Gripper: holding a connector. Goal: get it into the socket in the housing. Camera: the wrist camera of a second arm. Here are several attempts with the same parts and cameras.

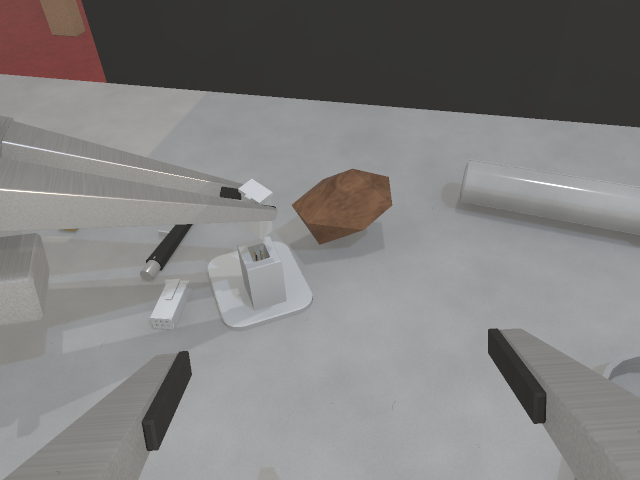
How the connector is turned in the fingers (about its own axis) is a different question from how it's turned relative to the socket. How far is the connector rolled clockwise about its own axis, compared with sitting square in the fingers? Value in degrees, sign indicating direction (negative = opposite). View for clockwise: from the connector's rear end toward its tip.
-29.8
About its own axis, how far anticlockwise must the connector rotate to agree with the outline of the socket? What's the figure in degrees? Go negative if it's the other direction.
-29.7
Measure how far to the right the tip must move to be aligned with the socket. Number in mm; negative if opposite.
-1.8

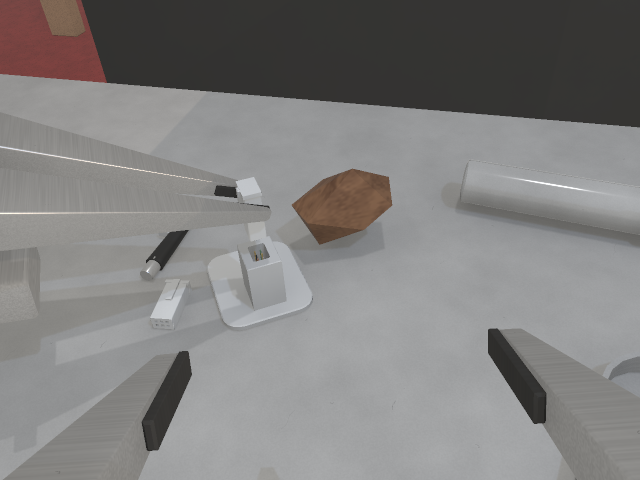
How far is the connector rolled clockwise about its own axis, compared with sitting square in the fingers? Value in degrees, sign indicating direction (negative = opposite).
0.0
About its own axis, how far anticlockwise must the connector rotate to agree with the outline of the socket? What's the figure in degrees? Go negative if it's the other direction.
0.0
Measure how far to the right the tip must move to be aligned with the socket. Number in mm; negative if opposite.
0.0

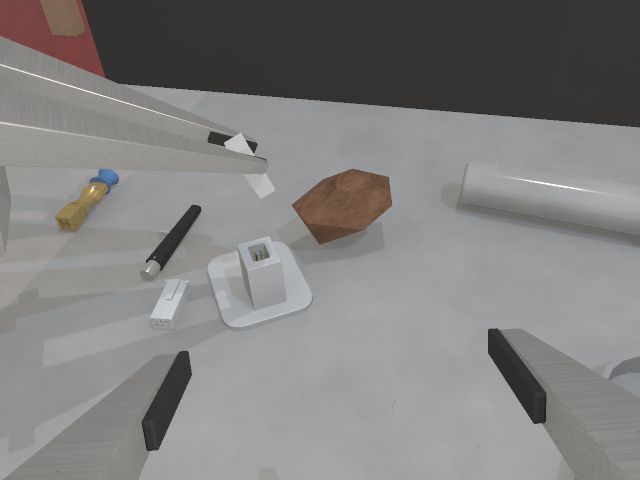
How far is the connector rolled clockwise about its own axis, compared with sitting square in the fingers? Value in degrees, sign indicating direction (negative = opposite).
0.0
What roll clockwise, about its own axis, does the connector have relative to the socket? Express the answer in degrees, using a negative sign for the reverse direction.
0.0
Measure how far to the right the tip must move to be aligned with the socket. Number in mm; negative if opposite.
-7.4

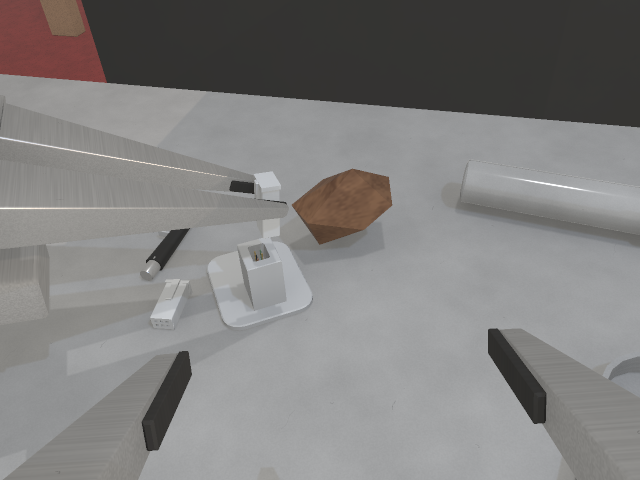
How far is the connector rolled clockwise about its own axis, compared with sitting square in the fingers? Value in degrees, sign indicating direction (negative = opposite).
0.1
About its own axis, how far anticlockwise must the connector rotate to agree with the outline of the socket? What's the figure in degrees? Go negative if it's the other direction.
0.0
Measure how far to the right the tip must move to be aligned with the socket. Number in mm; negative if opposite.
-6.3

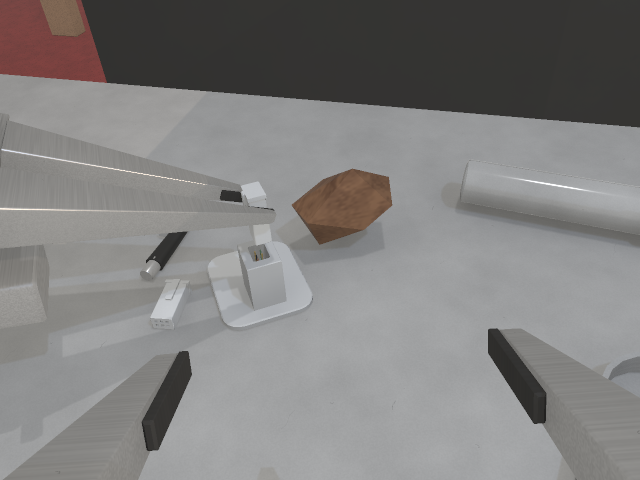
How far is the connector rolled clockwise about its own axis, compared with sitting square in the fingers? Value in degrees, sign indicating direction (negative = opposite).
0.0
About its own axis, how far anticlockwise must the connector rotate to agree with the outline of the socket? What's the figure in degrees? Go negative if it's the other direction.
-0.2
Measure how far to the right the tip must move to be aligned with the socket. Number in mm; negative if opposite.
-2.4

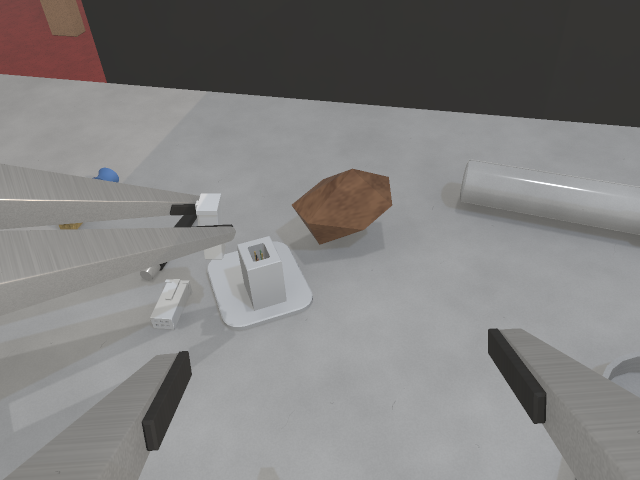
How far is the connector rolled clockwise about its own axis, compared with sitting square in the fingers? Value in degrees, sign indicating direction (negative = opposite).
29.6
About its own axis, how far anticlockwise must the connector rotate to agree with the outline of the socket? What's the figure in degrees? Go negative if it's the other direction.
19.9
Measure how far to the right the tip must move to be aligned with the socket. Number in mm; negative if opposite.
20.4

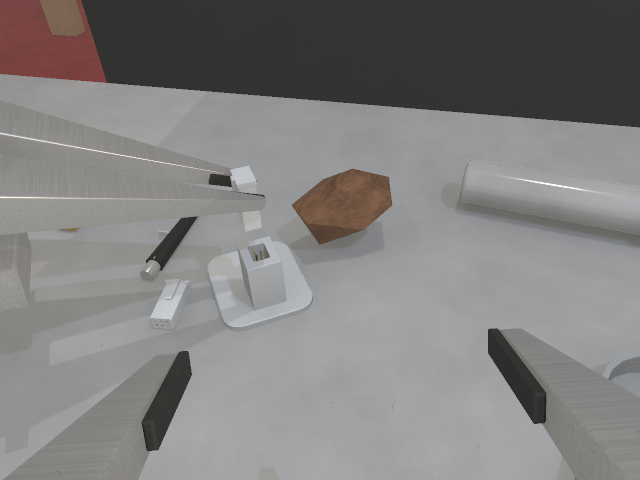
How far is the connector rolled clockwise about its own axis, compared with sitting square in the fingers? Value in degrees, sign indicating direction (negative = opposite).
0.0
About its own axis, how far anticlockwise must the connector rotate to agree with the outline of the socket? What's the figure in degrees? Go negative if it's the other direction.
0.4
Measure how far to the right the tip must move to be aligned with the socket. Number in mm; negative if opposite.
1.6

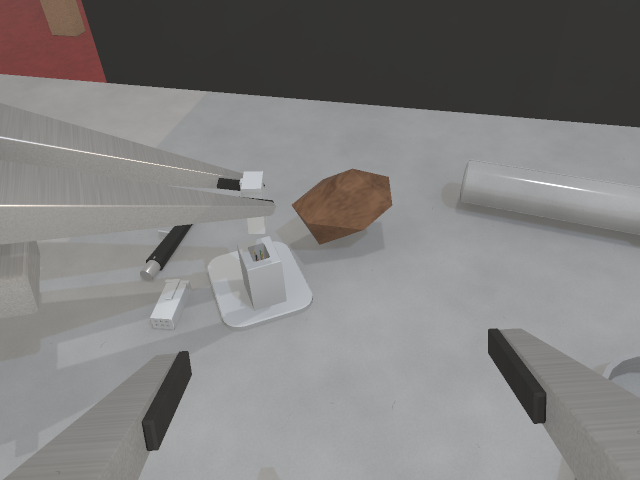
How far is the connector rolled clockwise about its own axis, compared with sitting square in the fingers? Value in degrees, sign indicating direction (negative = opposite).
20.0
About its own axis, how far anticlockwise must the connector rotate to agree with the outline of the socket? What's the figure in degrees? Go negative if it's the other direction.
20.0
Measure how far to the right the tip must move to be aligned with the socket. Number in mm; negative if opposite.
-1.6
